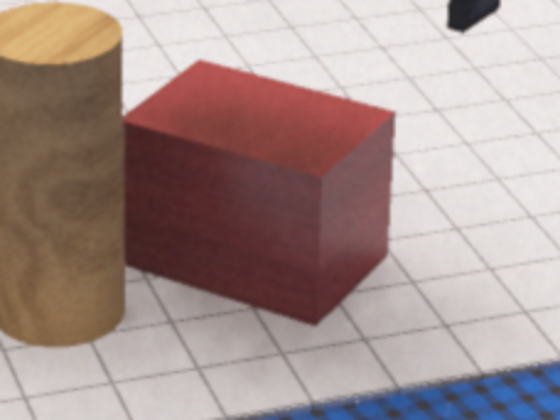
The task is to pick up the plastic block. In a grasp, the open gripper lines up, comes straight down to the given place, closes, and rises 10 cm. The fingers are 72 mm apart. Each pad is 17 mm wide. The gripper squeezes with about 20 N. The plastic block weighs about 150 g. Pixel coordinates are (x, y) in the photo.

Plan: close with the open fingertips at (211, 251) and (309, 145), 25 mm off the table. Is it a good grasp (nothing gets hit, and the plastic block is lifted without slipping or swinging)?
Yes.
